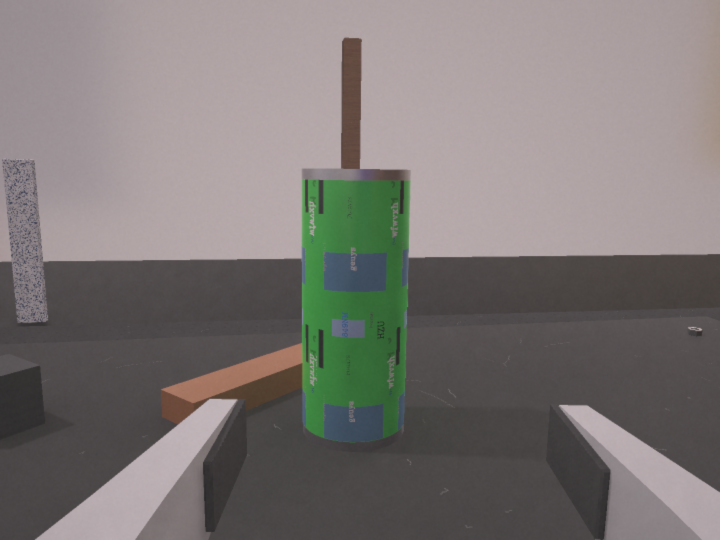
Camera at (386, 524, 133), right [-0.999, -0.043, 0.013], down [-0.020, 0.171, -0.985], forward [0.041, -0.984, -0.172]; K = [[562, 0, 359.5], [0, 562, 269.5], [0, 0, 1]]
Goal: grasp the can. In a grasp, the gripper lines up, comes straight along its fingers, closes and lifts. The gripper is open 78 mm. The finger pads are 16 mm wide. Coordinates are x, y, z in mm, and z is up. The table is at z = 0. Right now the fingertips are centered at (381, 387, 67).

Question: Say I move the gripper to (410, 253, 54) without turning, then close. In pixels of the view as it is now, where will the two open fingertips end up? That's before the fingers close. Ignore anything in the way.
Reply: (255, 329) and (411, 332)

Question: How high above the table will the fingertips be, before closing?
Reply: 54 mm

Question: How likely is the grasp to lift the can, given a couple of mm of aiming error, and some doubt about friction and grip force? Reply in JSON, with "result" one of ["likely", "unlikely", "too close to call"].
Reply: {"result": "too close to call"}

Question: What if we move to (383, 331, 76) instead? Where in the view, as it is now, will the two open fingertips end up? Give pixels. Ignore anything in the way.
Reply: (280, 332) and (501, 336)

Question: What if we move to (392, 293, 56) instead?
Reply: (275, 352) and (458, 355)

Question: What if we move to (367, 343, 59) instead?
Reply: (321, 392) and (551, 396)

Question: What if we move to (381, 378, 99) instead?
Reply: (252, 297) and (546, 301)

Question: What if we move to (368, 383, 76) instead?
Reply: (300, 388) and (596, 393)

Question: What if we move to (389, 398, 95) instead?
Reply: (199, 332) and (535, 337)

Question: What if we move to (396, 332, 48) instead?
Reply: (243, 406) and (459, 410)
